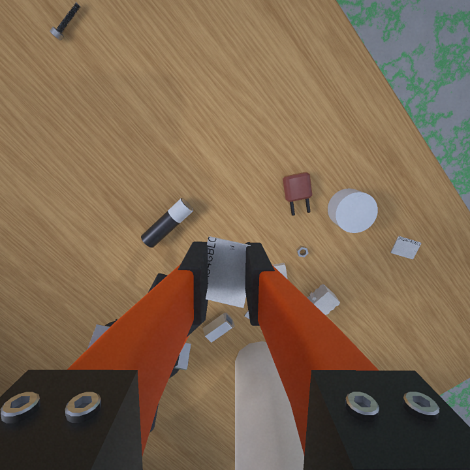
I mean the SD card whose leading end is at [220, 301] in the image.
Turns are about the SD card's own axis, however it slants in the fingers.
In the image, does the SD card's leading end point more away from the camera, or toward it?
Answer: away
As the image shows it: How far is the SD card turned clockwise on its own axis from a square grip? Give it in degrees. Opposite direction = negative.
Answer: 8
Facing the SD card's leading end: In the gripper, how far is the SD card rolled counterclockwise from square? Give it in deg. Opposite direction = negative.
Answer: 8
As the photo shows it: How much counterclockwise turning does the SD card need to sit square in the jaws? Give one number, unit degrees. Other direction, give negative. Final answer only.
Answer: 8
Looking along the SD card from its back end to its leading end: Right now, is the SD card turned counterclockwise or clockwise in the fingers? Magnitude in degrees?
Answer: clockwise, 8 degrees
